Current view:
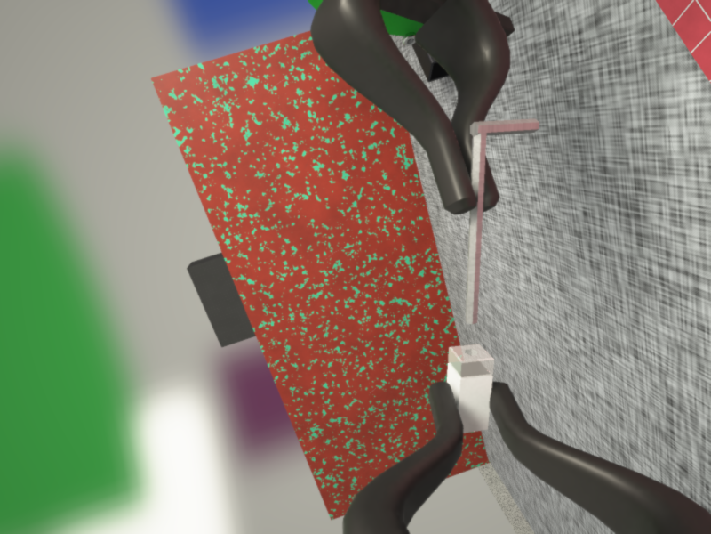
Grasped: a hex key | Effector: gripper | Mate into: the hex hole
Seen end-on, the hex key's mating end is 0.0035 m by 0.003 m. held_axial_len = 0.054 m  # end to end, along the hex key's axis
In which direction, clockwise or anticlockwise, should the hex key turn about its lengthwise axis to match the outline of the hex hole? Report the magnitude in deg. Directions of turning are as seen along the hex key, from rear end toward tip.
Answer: Unclear from this view: somewhere between 21° clockwise and 16° anticlockwise. A closer look or another angle would help.
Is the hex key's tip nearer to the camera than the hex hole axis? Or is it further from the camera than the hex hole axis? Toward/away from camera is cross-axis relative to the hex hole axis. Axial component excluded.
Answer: Further
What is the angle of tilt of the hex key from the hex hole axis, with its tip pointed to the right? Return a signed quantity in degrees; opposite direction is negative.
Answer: 1
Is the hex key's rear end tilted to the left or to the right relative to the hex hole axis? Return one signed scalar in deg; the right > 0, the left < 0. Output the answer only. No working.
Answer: -1
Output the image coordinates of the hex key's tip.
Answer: (471, 322)
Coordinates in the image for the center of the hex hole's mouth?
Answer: (471, 352)
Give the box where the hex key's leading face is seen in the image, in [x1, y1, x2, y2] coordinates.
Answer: [465, 319, 477, 324]
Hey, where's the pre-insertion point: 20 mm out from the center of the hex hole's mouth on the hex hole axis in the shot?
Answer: (476, 286)
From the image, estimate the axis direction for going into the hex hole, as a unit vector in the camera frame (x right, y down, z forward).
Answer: [0.01, 0.95, 0.31]
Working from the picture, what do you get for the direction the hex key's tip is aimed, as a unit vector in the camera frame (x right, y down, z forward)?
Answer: [0.04, 0.95, 0.31]
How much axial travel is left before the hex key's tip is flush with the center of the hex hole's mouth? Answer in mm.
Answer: 8.8 mm
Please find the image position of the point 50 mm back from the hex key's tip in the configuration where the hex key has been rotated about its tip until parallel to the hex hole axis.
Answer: (484, 137)
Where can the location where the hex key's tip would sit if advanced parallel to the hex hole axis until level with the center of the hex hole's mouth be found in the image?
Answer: (469, 349)
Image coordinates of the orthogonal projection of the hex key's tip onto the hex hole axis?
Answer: (473, 323)
